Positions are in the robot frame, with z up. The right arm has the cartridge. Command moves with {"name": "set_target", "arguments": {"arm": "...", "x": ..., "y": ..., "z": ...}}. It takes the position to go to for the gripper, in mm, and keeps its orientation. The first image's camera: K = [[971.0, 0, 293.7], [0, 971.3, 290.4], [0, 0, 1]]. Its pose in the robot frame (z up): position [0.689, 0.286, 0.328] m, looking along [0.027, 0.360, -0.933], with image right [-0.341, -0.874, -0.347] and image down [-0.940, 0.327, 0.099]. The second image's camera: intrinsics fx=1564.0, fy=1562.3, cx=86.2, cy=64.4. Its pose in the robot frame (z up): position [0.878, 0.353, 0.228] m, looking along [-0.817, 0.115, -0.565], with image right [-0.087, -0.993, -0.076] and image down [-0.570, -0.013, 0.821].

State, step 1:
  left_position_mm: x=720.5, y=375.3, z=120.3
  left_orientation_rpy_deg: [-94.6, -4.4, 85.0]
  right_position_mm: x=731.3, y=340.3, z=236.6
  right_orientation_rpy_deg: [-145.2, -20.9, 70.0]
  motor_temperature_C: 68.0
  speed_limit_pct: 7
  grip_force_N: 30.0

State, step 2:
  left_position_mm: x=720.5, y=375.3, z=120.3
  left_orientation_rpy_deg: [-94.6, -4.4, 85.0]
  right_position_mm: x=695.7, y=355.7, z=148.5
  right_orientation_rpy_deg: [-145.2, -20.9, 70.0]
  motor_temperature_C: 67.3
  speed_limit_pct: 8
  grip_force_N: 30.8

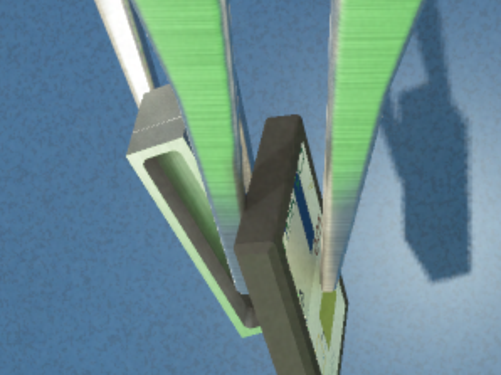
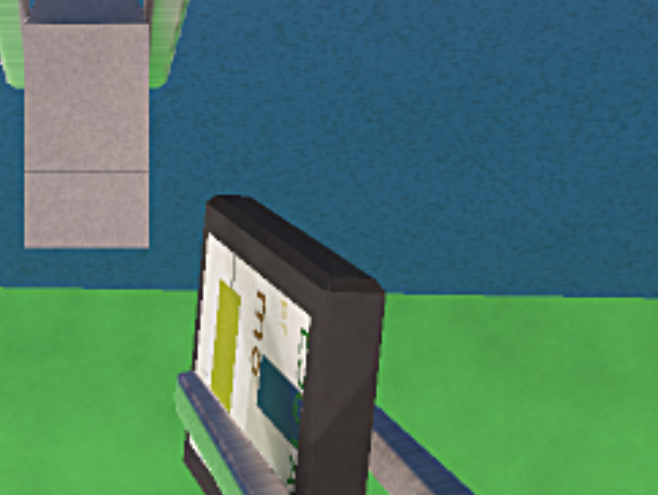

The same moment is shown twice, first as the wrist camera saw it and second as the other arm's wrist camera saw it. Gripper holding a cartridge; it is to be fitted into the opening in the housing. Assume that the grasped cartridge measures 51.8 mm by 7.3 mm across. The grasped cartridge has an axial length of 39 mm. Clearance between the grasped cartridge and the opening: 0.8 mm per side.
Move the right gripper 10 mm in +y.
{"name": "set_target", "arguments": {"arm": "right", "x": 695.7, "y": 365.7, "z": 148.5}}
